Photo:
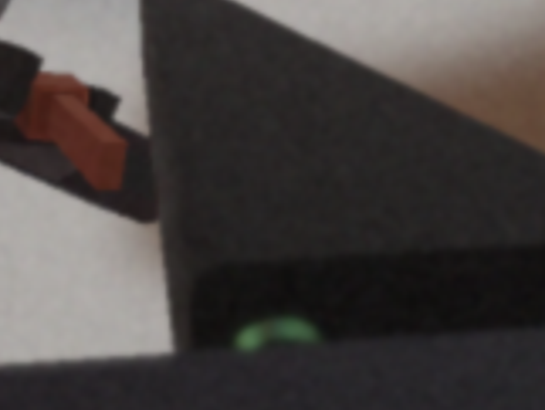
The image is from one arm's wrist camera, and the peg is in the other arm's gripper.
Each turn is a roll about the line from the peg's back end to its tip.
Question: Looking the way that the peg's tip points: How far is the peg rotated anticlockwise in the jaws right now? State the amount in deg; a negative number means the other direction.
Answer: -22

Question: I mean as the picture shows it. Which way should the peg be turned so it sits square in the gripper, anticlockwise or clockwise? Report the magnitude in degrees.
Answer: clockwise, 22°

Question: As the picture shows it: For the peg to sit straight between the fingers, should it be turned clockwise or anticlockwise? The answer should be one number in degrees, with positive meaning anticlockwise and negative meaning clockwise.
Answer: -22
